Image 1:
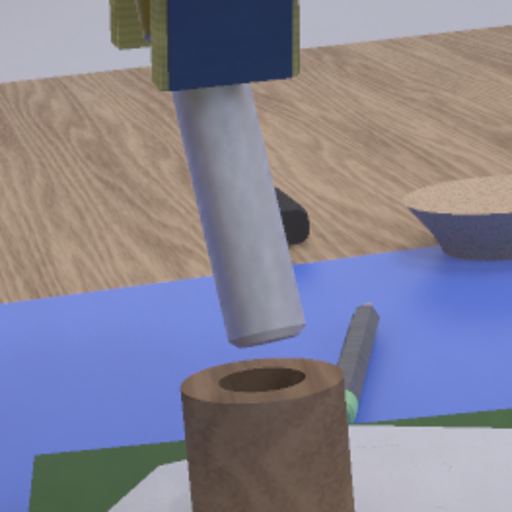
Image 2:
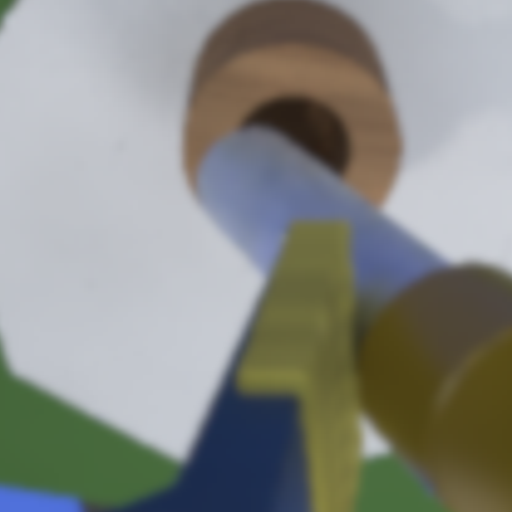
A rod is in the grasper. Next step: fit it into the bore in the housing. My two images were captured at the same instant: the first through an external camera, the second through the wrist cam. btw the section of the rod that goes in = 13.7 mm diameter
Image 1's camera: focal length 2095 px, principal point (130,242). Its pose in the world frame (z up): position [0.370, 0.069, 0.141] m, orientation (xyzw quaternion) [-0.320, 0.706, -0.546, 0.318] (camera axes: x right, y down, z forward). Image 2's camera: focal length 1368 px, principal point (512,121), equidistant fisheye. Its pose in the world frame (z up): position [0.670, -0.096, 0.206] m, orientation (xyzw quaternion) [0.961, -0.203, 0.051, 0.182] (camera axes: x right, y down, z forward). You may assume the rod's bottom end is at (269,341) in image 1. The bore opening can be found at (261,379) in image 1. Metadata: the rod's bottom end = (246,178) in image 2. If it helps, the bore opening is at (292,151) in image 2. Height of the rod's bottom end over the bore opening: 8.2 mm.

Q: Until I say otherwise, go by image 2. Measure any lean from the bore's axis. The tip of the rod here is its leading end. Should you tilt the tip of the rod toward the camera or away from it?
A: toward
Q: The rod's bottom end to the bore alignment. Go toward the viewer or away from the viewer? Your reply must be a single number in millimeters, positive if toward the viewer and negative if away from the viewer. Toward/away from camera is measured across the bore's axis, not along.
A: 0
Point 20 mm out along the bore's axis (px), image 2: (296,211)
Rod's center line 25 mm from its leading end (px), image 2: (320,244)
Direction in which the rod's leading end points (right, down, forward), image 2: [-0.49, -0.25, 0.84]
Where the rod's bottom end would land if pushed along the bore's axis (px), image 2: (247,154)
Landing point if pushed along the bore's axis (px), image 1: (273,387)
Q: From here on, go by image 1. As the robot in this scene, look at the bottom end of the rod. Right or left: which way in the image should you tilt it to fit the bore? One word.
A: left
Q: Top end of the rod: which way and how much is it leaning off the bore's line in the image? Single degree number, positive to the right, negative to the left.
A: -7.8°
